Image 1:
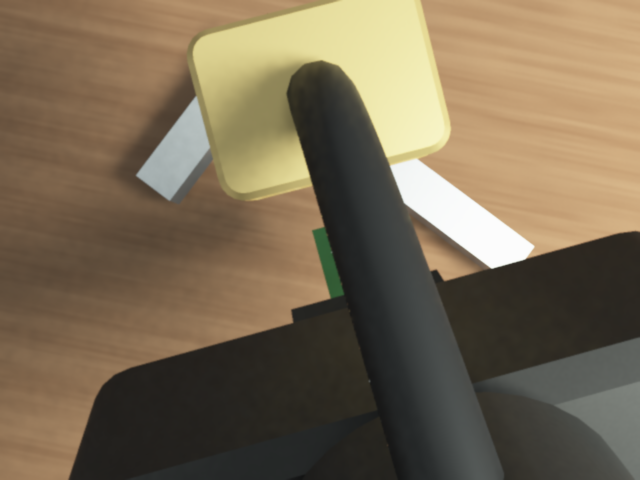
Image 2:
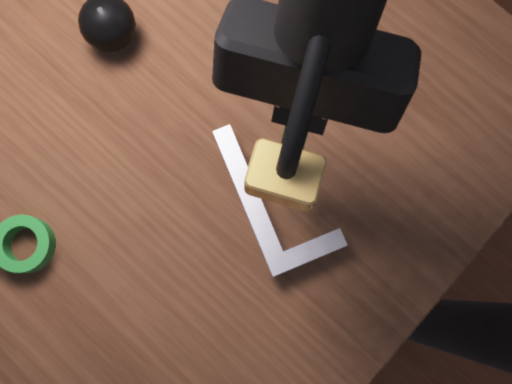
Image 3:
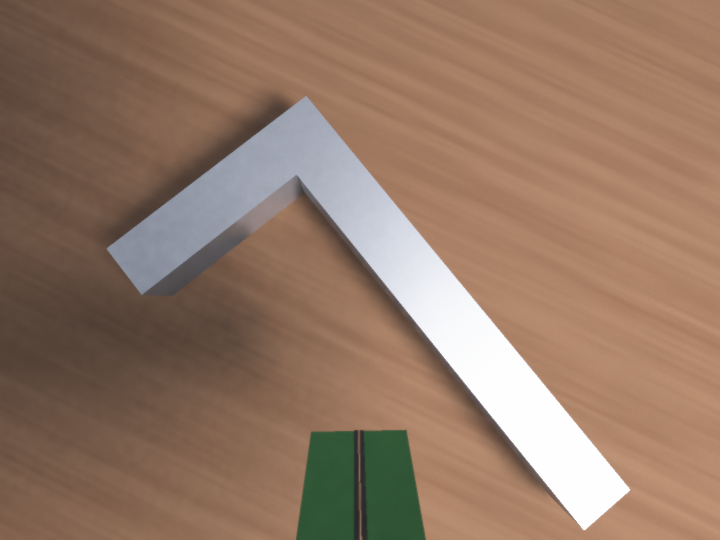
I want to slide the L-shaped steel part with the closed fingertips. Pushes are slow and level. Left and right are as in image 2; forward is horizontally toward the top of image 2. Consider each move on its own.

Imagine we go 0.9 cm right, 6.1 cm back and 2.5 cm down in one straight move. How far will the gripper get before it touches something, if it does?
All the way

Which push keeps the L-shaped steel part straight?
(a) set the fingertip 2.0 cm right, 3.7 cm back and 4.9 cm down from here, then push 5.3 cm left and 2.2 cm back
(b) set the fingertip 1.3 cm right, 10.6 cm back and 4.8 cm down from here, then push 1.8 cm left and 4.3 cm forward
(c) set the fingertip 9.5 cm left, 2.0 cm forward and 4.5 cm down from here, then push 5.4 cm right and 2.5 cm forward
(b)

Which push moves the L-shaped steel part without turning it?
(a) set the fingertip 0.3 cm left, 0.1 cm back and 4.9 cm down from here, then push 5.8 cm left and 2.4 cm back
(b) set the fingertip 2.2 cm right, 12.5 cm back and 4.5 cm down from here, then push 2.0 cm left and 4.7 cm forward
(b)

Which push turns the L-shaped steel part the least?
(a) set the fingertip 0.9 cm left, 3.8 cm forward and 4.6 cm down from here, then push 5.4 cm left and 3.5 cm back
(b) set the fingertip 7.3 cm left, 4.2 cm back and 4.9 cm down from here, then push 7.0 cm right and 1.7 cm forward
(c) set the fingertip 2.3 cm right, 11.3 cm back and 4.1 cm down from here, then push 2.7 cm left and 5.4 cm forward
(c)

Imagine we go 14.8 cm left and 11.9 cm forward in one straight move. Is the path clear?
Yes.

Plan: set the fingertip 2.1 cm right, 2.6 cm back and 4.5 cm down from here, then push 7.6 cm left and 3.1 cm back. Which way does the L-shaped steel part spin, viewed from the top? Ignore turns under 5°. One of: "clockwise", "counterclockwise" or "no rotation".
clockwise

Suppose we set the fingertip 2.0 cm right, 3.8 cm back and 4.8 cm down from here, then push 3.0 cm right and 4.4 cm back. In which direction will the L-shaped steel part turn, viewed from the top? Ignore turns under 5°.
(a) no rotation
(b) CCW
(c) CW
c

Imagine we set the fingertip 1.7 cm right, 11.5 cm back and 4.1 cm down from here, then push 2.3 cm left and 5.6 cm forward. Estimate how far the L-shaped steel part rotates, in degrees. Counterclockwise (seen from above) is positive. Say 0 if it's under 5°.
0

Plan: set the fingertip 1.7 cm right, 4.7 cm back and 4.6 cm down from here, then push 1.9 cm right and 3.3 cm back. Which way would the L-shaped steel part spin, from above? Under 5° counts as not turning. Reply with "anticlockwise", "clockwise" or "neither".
clockwise
